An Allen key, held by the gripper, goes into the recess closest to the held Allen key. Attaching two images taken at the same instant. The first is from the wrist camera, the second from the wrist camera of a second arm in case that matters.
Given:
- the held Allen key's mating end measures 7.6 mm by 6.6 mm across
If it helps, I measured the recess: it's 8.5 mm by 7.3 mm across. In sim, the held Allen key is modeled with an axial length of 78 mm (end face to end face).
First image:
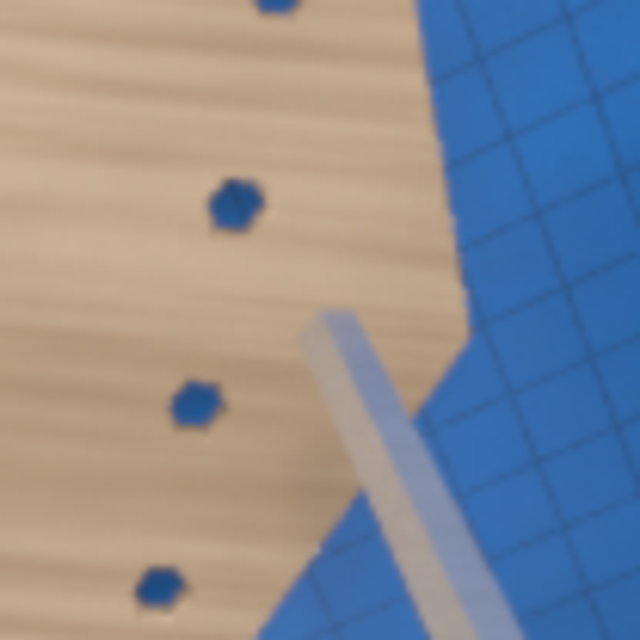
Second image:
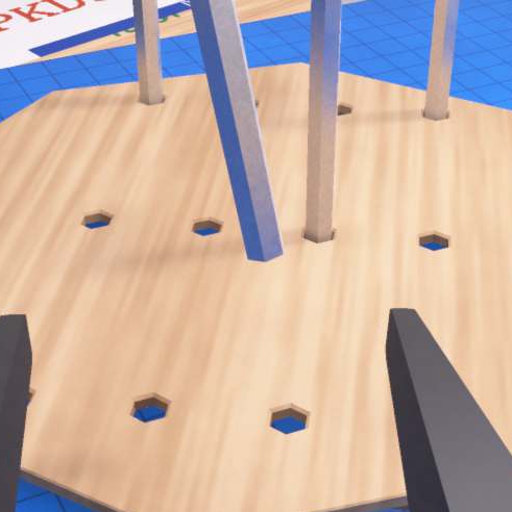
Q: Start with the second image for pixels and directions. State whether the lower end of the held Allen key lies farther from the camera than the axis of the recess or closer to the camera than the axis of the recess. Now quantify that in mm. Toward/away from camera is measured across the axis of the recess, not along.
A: 0.4 mm farther
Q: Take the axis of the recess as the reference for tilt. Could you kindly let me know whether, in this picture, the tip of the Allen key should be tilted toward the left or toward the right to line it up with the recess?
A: The tip should be tilted toward the left.
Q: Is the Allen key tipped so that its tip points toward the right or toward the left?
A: Its tip points toward the right.
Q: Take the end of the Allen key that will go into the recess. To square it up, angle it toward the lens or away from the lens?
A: Away from the lens
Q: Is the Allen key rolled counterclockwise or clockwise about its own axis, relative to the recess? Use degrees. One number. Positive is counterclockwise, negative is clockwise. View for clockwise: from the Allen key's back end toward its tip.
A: 5.6
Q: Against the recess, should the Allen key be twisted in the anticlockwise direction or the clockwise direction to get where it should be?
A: clockwise
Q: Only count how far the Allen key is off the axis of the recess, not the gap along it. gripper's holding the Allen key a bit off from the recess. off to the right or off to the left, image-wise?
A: to the left
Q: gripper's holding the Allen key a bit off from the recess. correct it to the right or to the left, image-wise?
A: to the right
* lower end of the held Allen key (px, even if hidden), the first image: [330, 334]
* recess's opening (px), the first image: [238, 208]
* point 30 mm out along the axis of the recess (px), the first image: [310, 271]
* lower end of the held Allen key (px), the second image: [266, 253]
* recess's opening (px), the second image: [288, 418]
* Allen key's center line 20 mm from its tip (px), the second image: [244, 153]
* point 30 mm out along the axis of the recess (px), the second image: [290, 298]
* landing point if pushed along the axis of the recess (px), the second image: [266, 416]
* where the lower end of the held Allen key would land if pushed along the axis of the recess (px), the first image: [232, 240]
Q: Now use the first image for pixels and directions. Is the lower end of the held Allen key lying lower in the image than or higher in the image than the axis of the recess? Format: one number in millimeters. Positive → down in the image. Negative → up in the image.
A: 4.5
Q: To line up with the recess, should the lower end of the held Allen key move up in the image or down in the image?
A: up
